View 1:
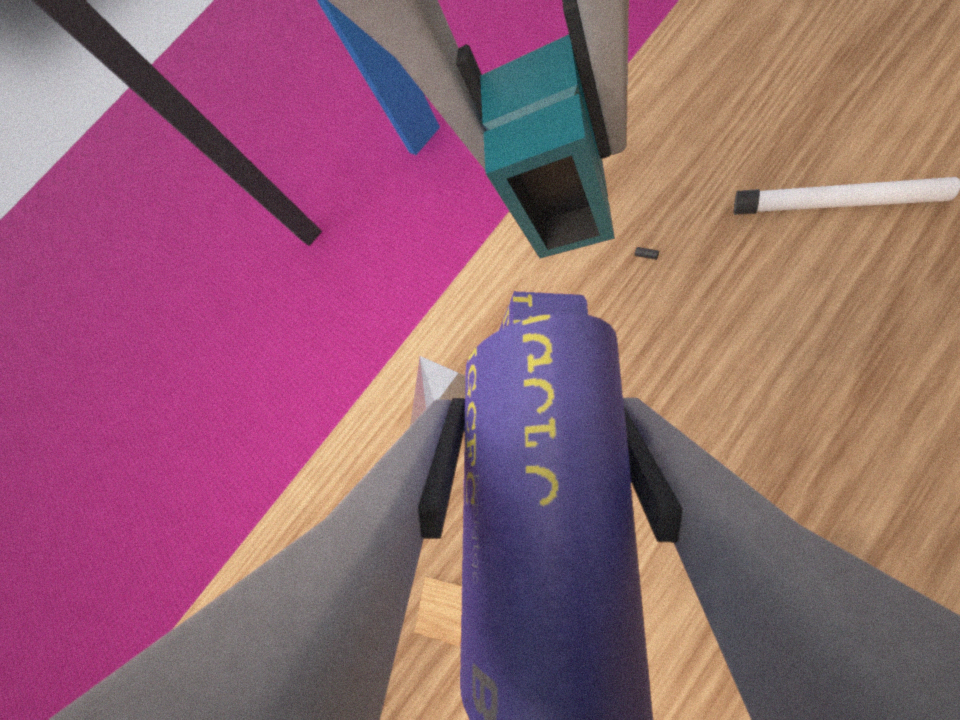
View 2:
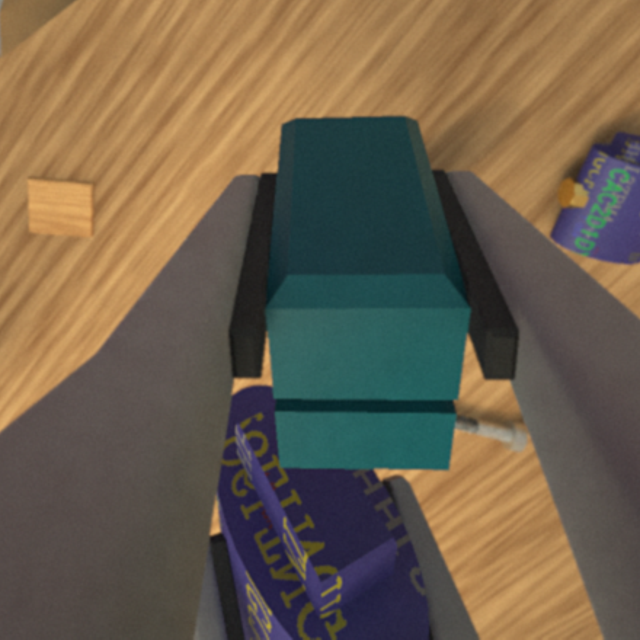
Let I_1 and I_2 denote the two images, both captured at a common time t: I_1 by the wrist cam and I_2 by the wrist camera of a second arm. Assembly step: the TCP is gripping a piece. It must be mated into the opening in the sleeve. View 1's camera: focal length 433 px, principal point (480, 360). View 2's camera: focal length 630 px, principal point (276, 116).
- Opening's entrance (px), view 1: (557, 210)
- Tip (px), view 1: (532, 322)
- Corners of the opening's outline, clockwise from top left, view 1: (505, 178), (572, 155), (600, 235), (547, 250)
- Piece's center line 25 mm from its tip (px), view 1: (536, 464)
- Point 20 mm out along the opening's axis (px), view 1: (568, 301)
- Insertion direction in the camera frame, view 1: [-0.04, -0.95, 0.32]
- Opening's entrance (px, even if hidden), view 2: (355, 346)
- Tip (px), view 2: (309, 475)
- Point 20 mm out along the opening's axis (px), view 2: (354, 443)
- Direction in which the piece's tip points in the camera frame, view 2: [-0.01, -0.87, -0.49]
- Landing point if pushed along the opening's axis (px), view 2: (303, 362)
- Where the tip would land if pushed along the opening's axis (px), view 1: (523, 212)

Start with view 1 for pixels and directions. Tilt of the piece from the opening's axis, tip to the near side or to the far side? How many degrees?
0°

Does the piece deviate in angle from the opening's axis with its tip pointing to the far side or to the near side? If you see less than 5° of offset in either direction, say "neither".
neither

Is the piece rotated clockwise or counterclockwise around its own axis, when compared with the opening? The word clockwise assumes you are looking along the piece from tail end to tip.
Clockwise

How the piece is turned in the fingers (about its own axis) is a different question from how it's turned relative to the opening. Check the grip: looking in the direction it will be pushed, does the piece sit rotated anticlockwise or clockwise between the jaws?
It sits rotated clockwise between the jaws.

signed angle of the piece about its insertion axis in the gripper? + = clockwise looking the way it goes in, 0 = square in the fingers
+10°

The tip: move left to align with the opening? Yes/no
No

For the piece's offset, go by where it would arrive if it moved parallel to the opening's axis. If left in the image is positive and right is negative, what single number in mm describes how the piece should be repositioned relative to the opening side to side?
-6.8 mm

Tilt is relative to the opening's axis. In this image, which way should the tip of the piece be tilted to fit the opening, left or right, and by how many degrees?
Left, 3 degrees

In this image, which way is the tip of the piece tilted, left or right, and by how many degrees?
Right, 3 degrees
